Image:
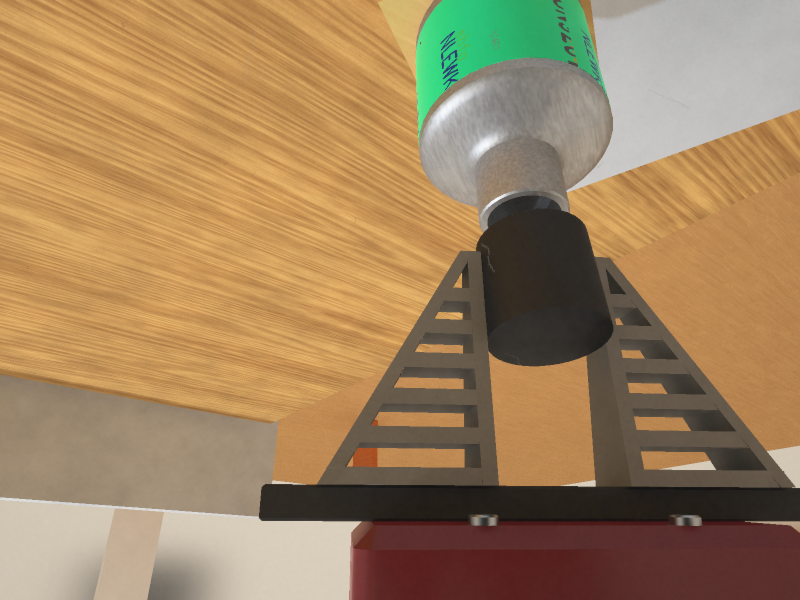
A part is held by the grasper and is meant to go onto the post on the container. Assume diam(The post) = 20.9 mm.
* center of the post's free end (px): [524, 219]
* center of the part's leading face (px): [530, 245]
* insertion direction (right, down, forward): [-0.01, -0.88, 0.48]
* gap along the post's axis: 8.4 mm
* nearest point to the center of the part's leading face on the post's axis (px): [528, 249]
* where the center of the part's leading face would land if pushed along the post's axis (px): [526, 215]
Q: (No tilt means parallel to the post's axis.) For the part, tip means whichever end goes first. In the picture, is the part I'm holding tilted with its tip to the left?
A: Yes
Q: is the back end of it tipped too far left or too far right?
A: right
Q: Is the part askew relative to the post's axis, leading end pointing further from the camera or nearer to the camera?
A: further
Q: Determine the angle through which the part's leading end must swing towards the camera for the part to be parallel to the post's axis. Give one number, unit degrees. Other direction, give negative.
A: 4.0
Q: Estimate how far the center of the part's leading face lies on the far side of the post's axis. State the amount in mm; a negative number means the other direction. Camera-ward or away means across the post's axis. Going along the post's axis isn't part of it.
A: -1.4
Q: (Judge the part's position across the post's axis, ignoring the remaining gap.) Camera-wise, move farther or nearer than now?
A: Farther
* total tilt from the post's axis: 4.3 degrees
